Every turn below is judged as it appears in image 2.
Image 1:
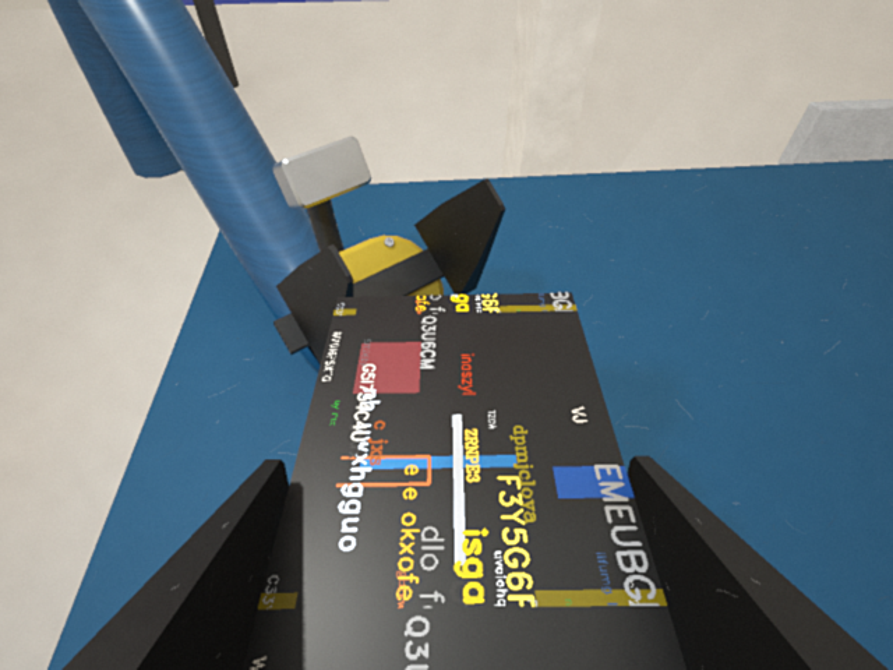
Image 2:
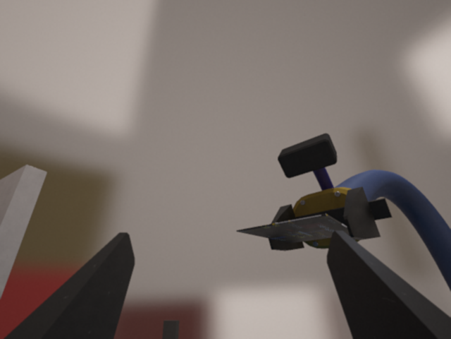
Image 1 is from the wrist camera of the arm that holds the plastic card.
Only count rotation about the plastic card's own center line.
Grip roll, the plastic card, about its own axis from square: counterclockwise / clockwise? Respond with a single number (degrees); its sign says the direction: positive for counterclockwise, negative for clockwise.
-1
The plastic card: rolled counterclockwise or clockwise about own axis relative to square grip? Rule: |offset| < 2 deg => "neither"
neither
